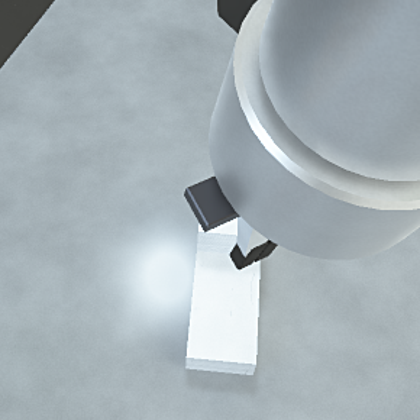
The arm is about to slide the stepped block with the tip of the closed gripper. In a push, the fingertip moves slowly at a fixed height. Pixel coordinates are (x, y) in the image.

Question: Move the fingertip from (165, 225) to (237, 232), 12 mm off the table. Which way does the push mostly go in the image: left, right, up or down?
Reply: right

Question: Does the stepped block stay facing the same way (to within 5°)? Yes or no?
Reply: No
